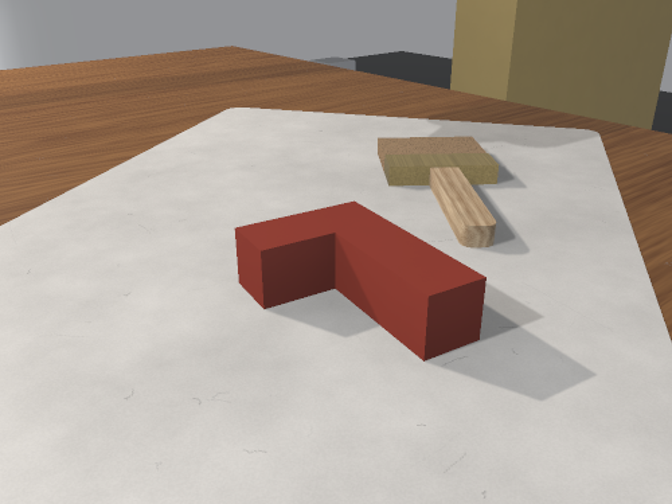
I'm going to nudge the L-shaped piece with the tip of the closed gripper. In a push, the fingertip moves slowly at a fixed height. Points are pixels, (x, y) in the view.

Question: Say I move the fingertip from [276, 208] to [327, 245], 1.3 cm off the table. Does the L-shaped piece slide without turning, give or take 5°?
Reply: Yes.
